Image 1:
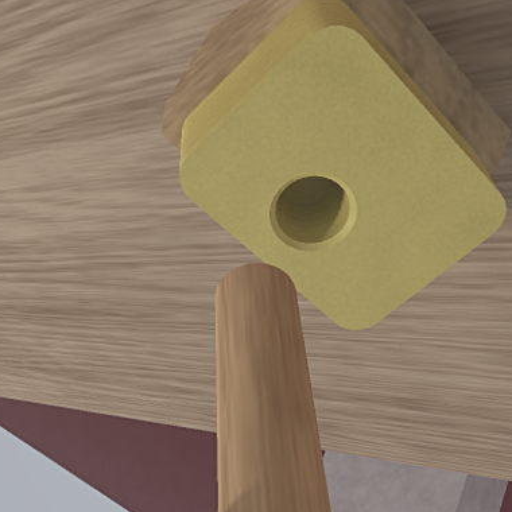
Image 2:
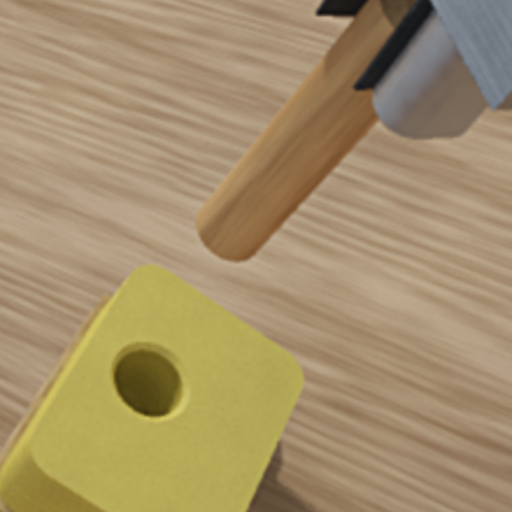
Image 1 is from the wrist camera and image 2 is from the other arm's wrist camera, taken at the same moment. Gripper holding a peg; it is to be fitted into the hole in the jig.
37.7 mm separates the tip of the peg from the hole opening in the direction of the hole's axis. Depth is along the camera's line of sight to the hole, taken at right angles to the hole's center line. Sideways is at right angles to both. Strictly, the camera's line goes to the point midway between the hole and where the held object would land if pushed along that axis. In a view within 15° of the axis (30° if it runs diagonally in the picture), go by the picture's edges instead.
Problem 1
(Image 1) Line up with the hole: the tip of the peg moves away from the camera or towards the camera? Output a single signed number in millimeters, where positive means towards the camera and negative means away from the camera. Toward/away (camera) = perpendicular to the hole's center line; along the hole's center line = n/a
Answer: -6.9

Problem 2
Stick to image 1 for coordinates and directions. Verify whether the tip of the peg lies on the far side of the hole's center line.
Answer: no
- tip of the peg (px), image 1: (256, 297)
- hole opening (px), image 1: (313, 213)
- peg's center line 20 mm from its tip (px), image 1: (262, 373)
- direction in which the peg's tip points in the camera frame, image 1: [-0.07, -0.60, 0.80]
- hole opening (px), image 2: (151, 380)
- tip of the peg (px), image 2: (228, 231)
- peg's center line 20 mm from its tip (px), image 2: (277, 174)
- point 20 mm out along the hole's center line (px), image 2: (190, 338)
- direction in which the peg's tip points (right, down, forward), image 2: [-0.46, 0.42, 0.78]
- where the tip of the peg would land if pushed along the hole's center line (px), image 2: (151, 320)
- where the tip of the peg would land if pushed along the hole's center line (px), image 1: (247, 193)

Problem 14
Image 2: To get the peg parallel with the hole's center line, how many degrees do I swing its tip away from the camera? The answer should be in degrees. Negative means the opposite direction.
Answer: 0

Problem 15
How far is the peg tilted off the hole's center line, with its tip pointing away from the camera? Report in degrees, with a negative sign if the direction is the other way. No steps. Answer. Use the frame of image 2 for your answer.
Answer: 0

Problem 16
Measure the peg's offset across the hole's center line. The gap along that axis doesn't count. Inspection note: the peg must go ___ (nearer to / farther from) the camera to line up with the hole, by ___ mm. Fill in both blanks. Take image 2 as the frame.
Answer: Nearer to, 11.8 mm

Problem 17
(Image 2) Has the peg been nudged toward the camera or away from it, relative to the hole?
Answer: Away from it
